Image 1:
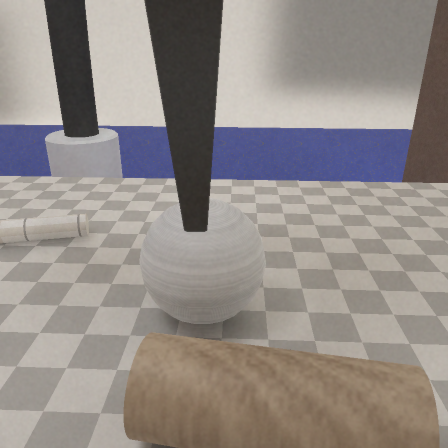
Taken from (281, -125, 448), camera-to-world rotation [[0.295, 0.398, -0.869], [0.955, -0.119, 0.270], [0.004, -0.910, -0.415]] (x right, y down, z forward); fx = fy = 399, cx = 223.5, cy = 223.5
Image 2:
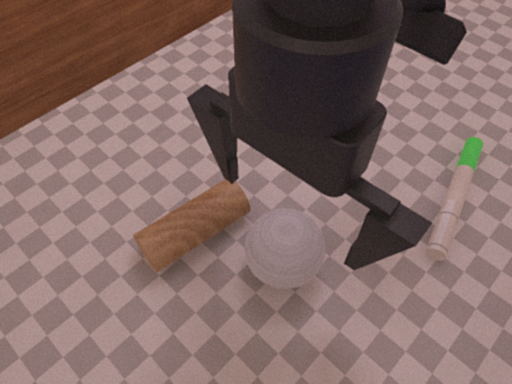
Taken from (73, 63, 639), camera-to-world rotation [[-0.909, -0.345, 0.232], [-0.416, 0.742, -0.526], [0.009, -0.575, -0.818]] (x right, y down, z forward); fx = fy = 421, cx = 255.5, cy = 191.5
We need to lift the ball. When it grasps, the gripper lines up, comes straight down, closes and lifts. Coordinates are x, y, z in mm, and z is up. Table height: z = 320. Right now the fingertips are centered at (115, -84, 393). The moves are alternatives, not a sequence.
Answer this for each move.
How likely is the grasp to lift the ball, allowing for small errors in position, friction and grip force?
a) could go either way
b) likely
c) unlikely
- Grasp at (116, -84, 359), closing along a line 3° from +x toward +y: a
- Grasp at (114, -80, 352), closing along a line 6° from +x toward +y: b
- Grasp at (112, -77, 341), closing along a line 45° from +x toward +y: b
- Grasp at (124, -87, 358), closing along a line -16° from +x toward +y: b
